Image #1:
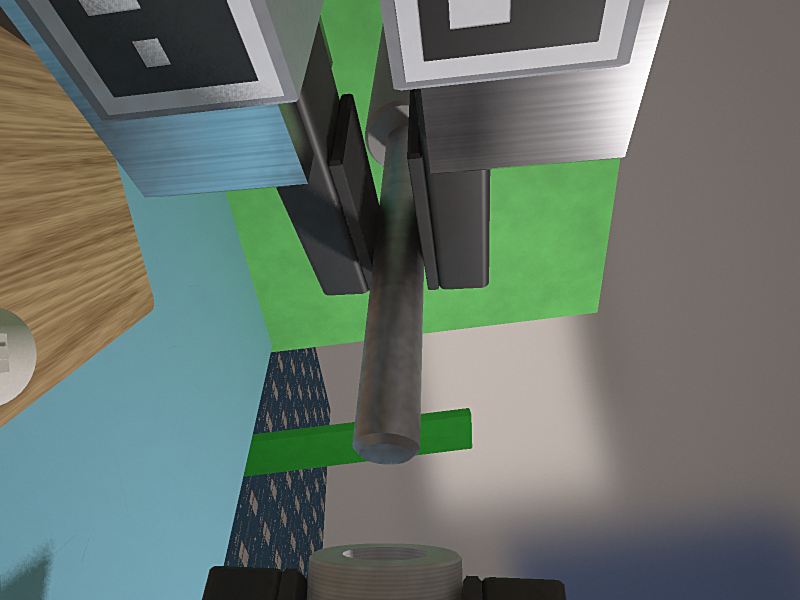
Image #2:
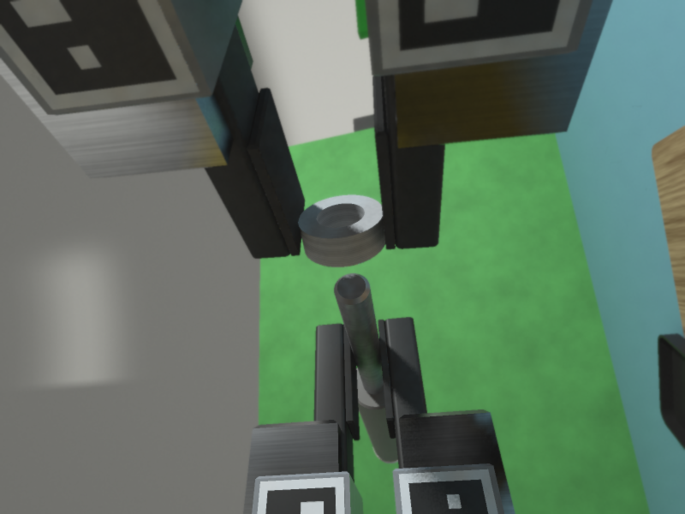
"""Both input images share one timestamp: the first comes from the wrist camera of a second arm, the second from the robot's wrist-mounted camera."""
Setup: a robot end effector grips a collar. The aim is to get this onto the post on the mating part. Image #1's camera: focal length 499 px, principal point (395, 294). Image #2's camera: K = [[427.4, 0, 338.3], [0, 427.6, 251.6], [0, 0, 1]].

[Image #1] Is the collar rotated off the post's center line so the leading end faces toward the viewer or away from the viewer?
toward
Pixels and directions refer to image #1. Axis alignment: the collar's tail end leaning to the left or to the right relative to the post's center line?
right
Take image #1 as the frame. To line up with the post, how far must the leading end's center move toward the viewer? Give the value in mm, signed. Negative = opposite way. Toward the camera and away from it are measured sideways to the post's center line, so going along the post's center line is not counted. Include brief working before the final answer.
Image #1: leading end at (385, 553), post at (385, 454)
Image #2: leading end at (345, 243), post at (351, 286)
Let g be the gap along the axis, d the offset away from image #1's camera, and s the offset to the right in image #1
s ≈ 0.6 mm
In image #1 it looks 8.6 mm out along the axis: 0.93 g + 0.37 d = 8.6
In image #2 it looks 7.2 mm out along the axis: 0.52 g + 0.8 d + 0.28 s = 7.2
Solving: g = 7.8 mm, d = 3.7 mm
So: 3.7
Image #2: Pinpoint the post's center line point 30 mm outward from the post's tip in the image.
(320, 160)
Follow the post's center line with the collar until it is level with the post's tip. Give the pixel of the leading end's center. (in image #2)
(350, 268)
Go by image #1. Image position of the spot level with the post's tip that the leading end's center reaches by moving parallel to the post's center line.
(390, 469)
